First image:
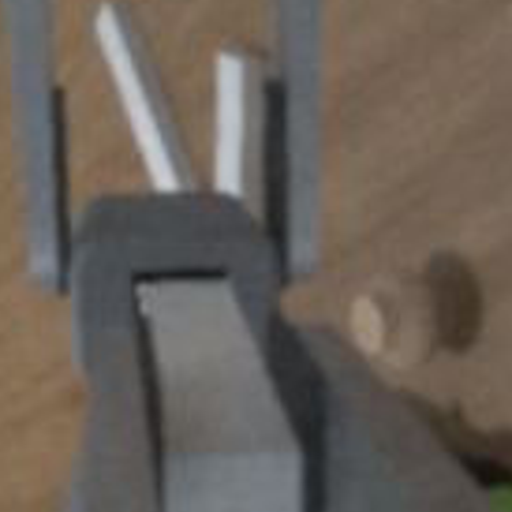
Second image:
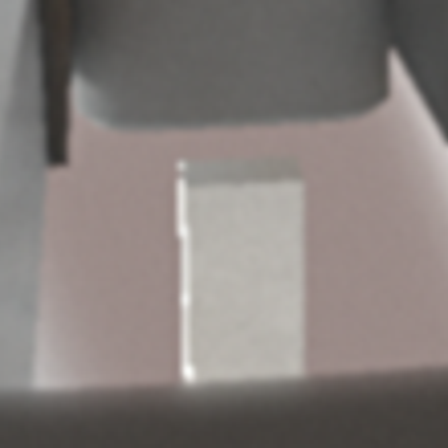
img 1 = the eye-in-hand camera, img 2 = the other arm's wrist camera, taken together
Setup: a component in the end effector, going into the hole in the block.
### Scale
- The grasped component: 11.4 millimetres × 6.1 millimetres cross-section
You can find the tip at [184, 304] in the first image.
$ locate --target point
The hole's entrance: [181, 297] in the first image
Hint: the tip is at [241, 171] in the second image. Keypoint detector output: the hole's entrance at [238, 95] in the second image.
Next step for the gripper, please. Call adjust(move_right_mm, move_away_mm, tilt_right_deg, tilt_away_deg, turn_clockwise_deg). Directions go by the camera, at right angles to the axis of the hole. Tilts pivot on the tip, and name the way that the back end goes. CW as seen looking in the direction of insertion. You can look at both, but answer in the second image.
adjust(-0.1, 0.5, 0, 0, 0)

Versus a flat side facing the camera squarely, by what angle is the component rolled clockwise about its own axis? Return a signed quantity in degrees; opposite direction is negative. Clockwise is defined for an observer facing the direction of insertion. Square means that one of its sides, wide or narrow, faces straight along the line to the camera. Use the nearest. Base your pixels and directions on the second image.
4
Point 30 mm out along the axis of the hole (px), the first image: [194, 347]
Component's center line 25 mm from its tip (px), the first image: [195, 348]
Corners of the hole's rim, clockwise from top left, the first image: [132, 271], [227, 268], [228, 323], [134, 326]
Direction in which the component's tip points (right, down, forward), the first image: [0.01, -0.22, 0.98]
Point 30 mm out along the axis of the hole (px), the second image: [243, 370]
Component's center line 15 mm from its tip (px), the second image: [243, 309]
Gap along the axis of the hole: 8 mm
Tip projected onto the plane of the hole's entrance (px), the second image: [239, 97]
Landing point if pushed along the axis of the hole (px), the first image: [181, 293]
